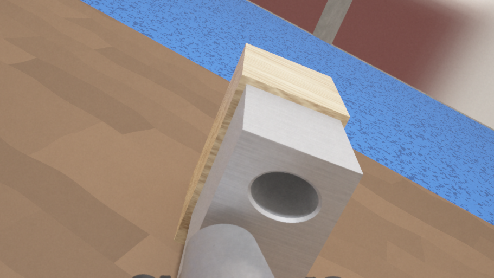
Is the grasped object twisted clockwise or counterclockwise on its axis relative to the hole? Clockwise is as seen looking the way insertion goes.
Counterclockwise
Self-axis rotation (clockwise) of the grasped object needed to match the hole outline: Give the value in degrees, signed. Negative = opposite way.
23
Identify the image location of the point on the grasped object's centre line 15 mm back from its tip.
(223, 262)
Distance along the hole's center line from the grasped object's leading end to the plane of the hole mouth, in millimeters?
8.0 mm
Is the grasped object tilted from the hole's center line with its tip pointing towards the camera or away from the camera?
Away
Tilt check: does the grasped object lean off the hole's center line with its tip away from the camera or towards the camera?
Away
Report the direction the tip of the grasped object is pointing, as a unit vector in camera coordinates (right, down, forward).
[-0.12, 0.04, 0.99]
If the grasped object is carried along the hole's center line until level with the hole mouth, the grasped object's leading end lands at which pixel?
(223, 231)
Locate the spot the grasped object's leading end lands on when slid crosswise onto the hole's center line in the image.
(286, 213)
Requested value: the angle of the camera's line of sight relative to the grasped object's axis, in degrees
13
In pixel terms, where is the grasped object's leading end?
(221, 248)
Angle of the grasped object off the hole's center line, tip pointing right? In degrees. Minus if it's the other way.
-6
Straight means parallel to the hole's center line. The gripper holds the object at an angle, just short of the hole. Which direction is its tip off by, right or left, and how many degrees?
Left, 6 degrees
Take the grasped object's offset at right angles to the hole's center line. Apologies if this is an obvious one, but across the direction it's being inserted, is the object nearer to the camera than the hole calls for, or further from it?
further
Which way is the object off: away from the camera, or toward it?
away
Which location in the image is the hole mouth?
(285, 197)
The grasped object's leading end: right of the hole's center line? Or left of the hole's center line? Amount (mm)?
17.3 mm left
